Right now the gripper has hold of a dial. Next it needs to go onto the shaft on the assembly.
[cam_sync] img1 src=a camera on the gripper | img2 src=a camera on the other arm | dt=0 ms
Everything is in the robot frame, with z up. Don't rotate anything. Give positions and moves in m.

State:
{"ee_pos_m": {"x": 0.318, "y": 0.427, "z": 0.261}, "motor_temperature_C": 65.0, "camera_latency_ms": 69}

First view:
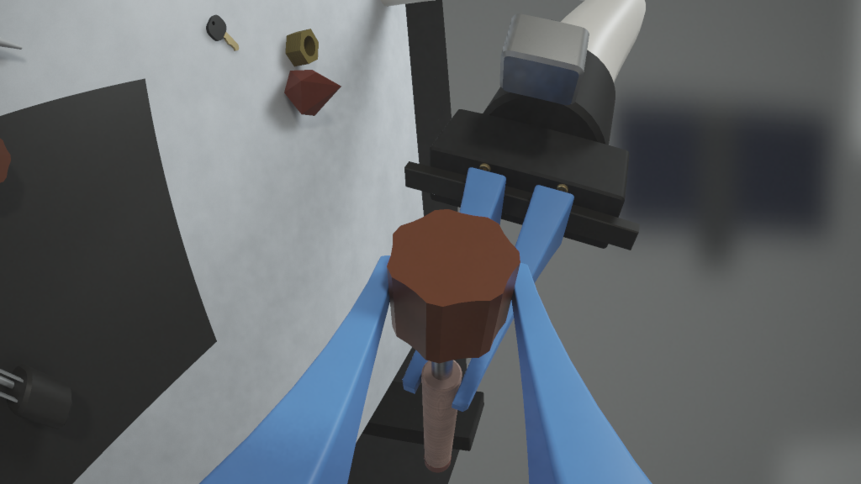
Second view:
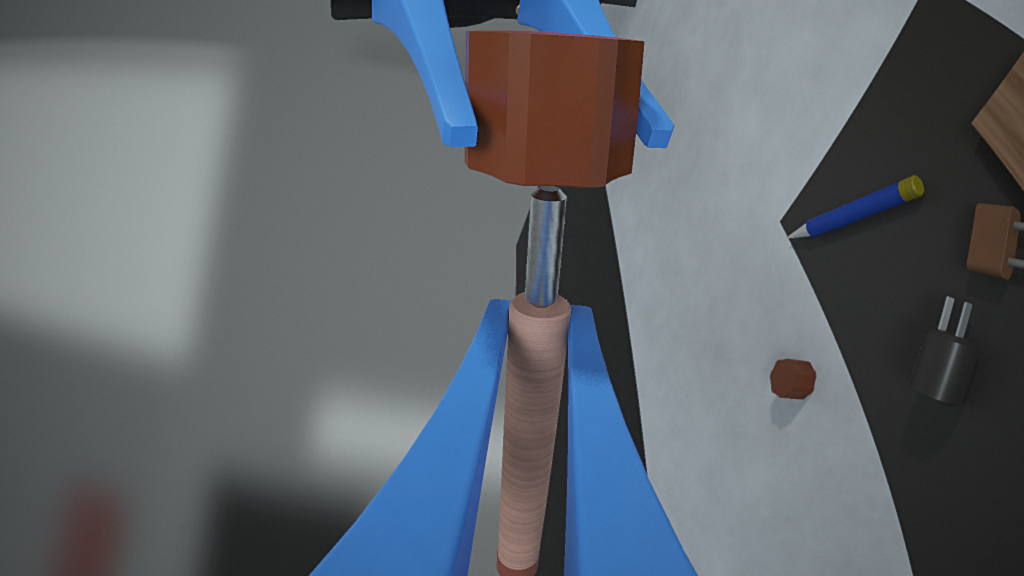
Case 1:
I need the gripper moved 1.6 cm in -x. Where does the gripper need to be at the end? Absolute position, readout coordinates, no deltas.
{"x": 0.302, "y": 0.427, "z": 0.261}
